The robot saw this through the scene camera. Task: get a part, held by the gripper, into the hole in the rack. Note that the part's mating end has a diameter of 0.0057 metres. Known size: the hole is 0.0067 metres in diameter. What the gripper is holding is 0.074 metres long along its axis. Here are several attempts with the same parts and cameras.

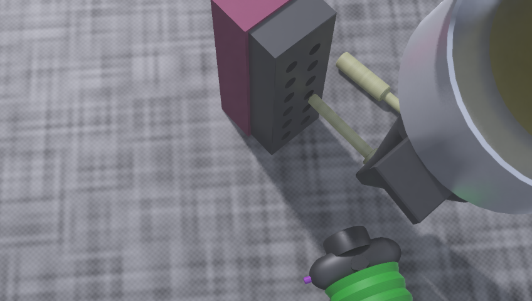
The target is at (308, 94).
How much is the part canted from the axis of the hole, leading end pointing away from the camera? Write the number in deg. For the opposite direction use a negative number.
0
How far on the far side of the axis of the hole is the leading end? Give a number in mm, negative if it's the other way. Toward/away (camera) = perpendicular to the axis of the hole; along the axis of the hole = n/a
0.0
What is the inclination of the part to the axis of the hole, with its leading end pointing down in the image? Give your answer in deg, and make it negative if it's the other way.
0
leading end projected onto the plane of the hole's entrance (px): (308, 94)
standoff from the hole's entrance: 1.9 mm

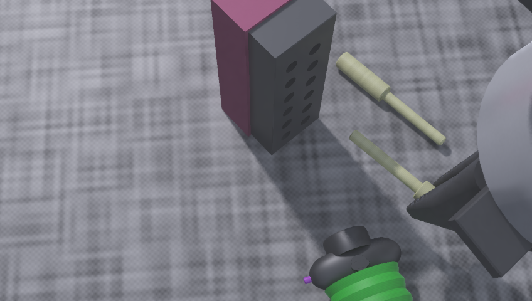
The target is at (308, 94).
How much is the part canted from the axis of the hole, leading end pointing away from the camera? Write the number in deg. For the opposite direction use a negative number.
-3
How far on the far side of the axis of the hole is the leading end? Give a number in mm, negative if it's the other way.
1.9
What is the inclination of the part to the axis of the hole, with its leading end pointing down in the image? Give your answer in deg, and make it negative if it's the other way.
5
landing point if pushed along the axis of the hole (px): (311, 94)
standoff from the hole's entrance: 29.1 mm

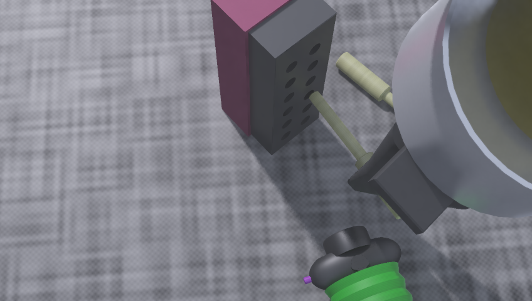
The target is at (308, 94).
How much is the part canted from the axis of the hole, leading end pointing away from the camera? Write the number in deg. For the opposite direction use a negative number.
3
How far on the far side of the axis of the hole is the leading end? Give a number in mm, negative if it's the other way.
-0.7
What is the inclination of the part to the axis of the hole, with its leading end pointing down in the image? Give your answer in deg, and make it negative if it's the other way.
-7
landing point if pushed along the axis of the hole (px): (310, 92)
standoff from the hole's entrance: 1.7 mm

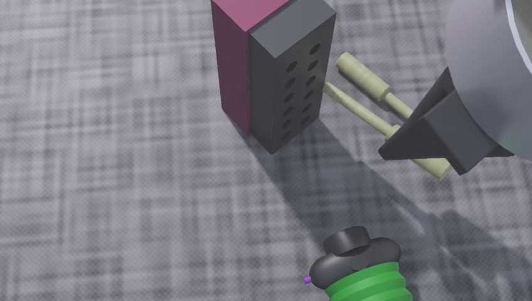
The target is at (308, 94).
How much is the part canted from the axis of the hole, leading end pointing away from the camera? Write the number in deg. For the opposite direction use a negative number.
2
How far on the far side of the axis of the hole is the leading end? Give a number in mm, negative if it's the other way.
7.6
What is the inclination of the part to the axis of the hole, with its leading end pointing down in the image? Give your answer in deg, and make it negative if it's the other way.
8
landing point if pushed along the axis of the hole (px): (324, 85)
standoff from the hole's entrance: 0.5 mm

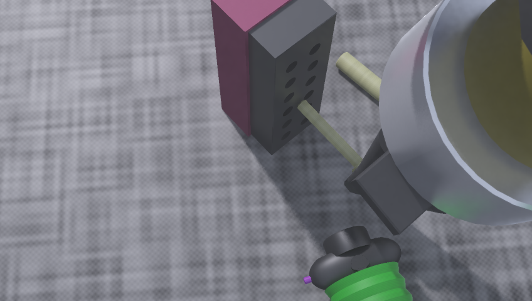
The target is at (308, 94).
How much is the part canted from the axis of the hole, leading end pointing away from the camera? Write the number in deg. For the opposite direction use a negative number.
-7
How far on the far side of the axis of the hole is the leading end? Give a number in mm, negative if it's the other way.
-1.2
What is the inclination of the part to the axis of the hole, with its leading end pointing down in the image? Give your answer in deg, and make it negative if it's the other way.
-1
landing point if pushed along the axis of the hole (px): (300, 102)
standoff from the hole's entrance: 0.4 mm
